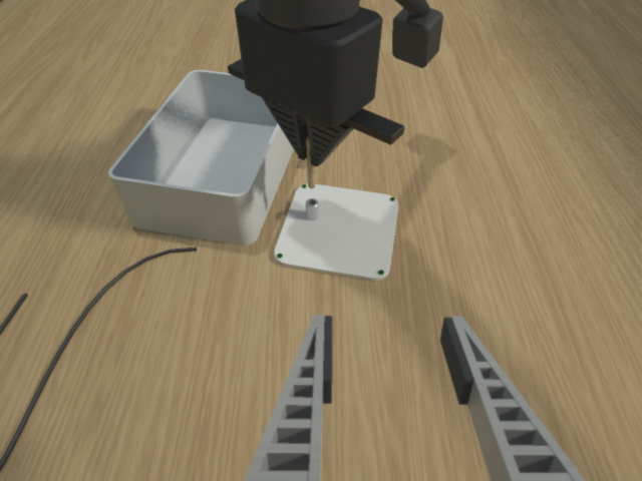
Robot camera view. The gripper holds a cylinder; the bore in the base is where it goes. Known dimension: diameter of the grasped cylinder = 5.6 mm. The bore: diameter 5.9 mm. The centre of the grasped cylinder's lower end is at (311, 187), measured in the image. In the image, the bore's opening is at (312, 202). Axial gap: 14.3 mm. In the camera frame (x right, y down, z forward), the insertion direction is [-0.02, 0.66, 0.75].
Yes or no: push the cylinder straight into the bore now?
Yes. It's lined up and straight, so slide it straight in.
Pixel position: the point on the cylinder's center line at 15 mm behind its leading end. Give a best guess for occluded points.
(311, 171)
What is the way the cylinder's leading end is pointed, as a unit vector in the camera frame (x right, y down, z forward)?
[-0.02, 0.66, 0.75]
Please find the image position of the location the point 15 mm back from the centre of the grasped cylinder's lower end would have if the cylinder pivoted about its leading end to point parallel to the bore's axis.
(311, 171)
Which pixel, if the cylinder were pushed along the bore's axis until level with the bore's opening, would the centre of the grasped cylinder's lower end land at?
(311, 202)
